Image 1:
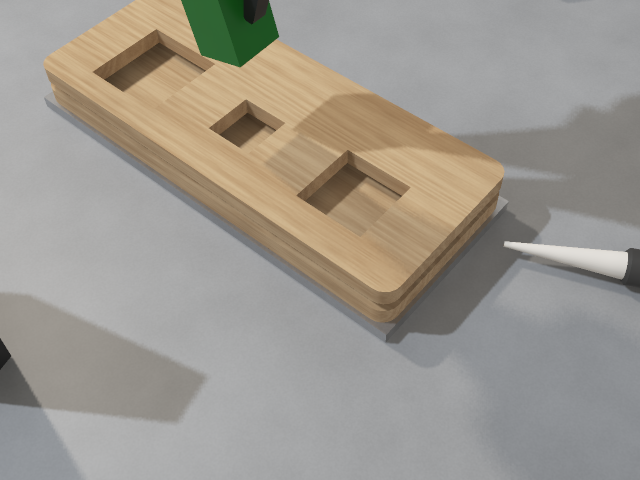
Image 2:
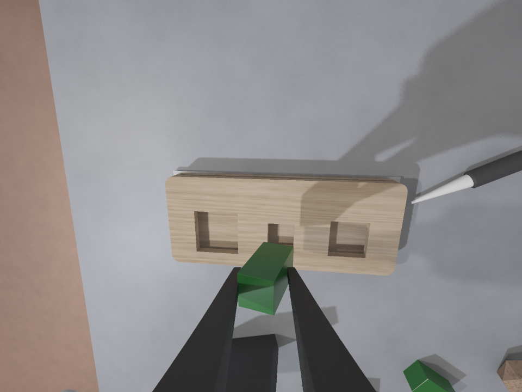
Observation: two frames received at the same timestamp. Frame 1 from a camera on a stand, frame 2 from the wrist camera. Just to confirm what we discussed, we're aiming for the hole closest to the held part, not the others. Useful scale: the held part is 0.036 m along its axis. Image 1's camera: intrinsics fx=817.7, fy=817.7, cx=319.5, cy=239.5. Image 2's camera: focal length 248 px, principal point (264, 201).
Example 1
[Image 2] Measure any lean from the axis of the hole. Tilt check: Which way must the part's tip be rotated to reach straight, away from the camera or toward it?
The tip must be rotated 2° away from the camera.

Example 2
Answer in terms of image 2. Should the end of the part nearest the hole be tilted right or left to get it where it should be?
left

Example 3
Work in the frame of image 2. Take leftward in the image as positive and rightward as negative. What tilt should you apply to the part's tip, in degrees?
14°

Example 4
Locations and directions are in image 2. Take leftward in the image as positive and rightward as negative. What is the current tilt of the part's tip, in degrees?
-14°

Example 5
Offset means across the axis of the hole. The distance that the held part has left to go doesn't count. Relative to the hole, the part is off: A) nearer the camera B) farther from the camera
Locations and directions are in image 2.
A
